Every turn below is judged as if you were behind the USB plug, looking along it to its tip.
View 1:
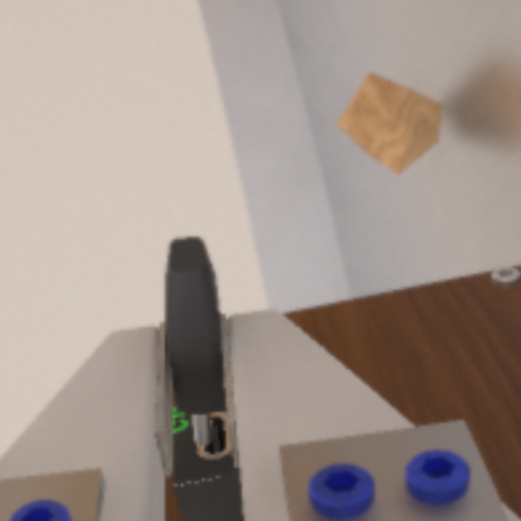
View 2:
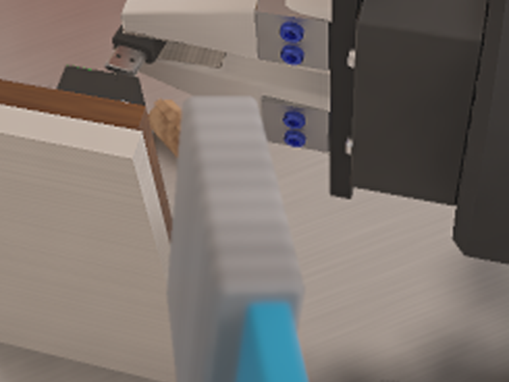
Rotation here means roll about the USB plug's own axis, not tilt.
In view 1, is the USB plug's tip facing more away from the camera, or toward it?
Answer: away
